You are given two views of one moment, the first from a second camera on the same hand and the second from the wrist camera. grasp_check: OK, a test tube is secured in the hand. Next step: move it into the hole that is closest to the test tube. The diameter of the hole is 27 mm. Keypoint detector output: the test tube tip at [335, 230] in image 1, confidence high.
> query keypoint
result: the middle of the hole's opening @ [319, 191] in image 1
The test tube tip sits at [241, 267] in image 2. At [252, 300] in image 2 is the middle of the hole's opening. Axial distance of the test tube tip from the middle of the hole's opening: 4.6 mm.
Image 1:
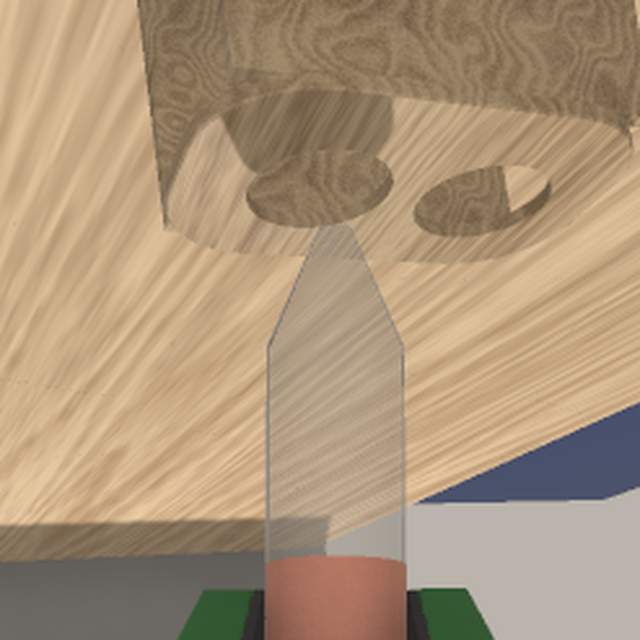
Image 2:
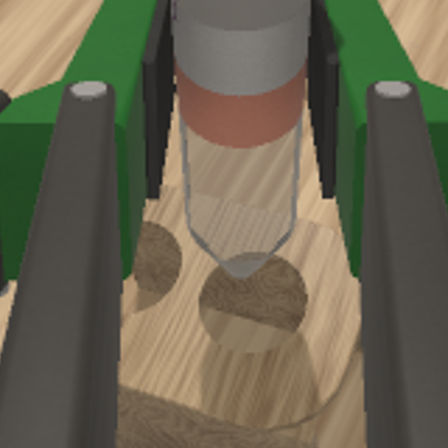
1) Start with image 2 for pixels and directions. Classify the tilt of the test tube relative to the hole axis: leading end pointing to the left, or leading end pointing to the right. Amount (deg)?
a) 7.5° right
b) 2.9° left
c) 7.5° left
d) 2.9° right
c
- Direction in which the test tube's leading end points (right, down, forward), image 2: [-0.01, 0.74, 0.67]
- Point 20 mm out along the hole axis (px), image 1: [334, 296]
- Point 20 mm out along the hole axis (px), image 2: [242, 256]
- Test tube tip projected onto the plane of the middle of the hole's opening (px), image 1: [332, 207]
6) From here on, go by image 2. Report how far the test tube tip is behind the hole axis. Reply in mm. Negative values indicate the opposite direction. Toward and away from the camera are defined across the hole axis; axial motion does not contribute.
6.8
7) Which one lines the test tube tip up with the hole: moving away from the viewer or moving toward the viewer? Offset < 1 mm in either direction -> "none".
Toward
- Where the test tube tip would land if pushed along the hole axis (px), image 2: [243, 276]
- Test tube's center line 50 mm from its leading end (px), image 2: [241, 139]
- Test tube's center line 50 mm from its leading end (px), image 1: [335, 493]
